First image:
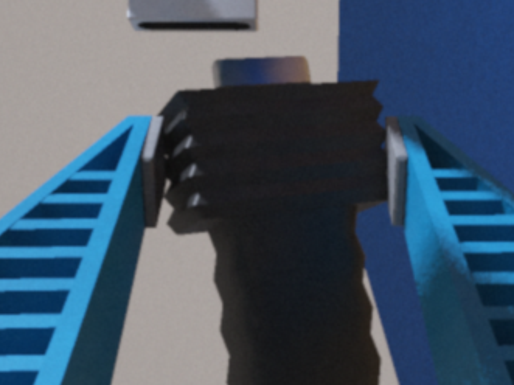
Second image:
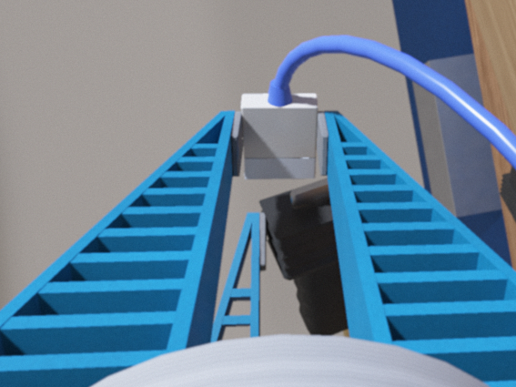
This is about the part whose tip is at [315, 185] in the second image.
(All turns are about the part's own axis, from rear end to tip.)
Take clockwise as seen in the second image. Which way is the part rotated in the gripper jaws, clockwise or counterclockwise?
counterclockwise
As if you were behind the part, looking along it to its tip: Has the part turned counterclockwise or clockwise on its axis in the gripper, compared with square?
clockwise
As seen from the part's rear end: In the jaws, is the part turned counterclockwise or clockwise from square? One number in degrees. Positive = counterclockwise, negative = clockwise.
-18
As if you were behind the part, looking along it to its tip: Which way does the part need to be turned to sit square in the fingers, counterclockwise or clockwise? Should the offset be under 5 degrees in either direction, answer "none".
counterclockwise
